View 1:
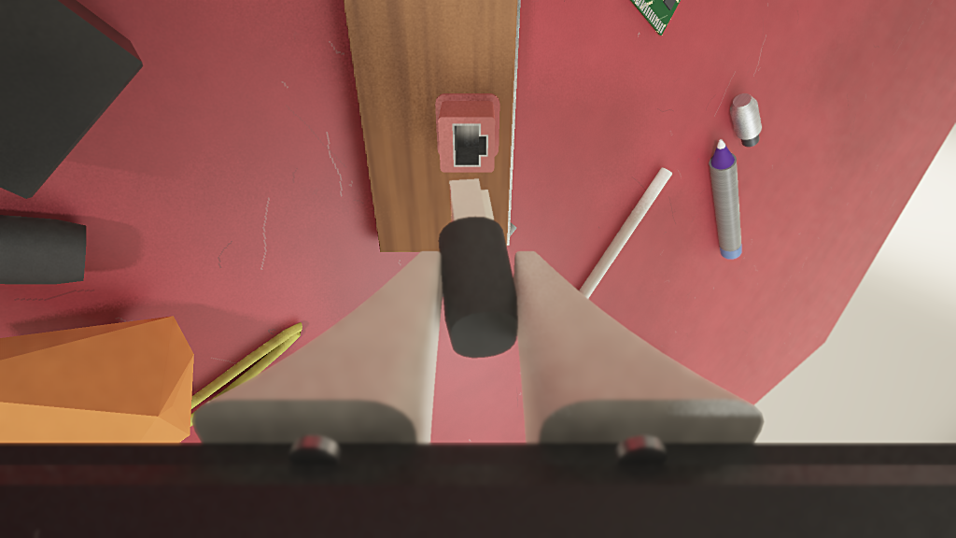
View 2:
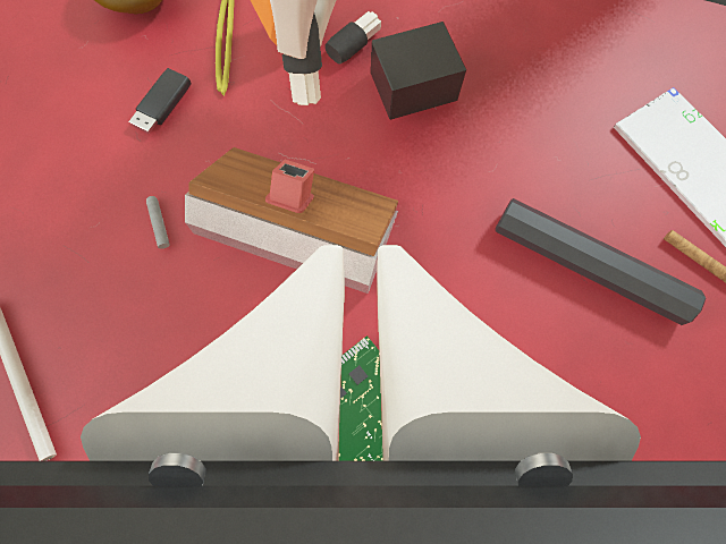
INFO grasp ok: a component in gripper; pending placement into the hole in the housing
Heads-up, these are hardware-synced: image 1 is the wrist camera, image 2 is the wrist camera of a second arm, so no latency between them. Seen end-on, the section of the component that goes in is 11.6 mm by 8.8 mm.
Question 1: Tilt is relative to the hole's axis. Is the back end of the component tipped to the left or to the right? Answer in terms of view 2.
left

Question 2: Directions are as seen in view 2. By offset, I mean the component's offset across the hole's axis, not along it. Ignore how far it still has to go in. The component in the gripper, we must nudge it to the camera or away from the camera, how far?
Away from the camera, 0.6 mm.

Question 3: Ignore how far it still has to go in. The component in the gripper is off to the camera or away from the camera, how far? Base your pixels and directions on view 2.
To the camera, 0.6 mm.

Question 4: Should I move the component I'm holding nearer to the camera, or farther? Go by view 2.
I should move it farther.

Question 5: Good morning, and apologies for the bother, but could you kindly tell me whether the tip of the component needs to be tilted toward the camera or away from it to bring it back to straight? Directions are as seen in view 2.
Toward

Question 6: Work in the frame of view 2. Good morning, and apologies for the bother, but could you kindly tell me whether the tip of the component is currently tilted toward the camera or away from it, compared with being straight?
Away

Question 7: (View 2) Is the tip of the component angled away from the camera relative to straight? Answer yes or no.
yes

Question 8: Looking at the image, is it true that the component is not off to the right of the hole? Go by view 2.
No
